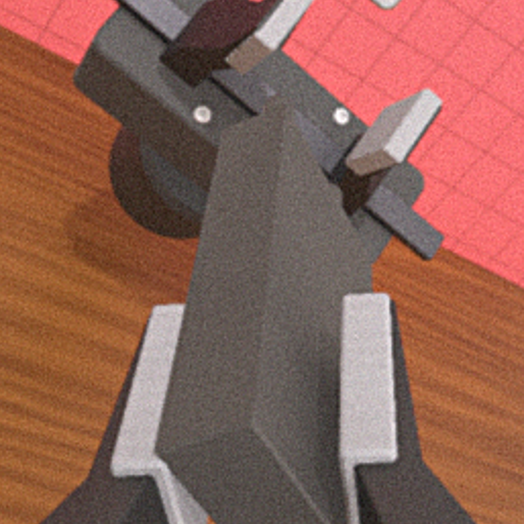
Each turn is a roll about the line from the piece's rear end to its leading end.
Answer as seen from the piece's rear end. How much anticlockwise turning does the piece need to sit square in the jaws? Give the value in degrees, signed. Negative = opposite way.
-20
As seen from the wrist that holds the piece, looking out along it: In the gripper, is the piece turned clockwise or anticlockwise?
anticlockwise
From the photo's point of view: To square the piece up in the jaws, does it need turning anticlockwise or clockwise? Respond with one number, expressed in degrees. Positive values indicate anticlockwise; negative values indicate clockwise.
-20
